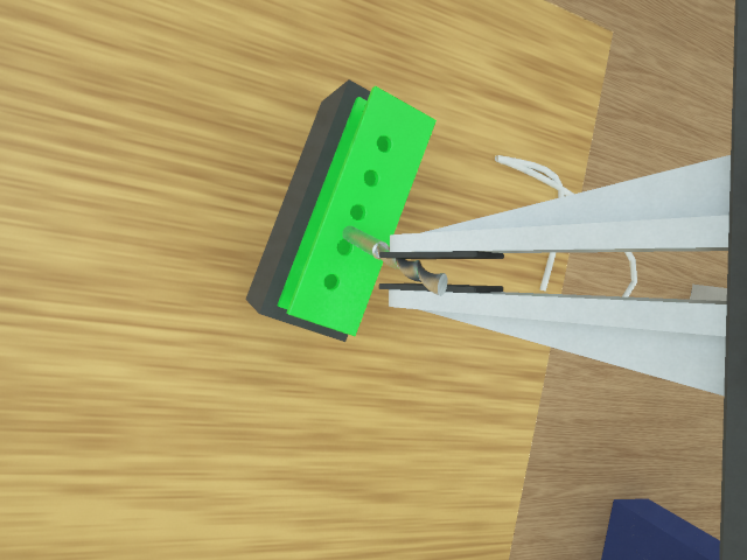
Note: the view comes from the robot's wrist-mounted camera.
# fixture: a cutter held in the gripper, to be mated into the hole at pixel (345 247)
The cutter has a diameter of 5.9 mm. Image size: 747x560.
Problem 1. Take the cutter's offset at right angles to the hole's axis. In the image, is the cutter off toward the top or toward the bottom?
Top
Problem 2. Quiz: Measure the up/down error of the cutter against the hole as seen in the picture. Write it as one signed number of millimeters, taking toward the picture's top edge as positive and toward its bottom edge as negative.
+5.5 mm
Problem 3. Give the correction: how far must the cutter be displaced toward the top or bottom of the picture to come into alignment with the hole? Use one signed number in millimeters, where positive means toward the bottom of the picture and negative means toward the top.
+5.5 mm
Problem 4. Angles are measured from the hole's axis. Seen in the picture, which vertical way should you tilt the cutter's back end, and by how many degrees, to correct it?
Up, 9°
